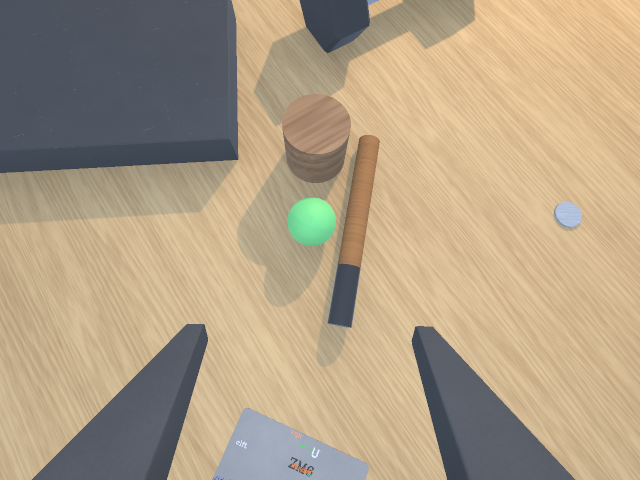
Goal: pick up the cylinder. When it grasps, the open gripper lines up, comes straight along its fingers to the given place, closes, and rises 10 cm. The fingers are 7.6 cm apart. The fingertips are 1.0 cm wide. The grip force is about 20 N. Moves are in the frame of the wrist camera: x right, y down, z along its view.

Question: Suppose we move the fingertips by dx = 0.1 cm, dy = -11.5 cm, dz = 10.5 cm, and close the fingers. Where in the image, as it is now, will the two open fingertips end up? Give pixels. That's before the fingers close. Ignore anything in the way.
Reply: (259, 118) and (373, 120)

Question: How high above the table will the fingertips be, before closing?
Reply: 4.1 cm

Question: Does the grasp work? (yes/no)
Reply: yes

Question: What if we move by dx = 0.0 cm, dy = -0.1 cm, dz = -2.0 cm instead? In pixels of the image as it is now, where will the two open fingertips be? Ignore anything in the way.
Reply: (185, 345) and (430, 347)

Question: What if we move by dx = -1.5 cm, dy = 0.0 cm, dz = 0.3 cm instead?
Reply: (169, 329) and (371, 331)
